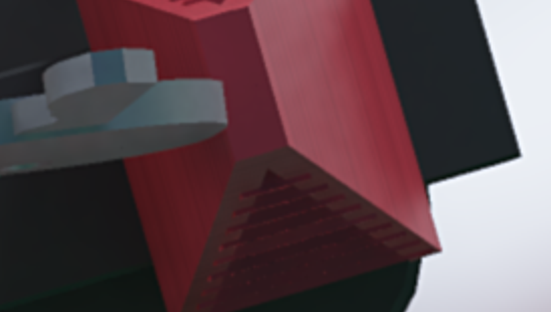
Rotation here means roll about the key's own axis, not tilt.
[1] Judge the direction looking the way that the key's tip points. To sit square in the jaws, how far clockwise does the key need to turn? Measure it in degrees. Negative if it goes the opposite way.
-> +9
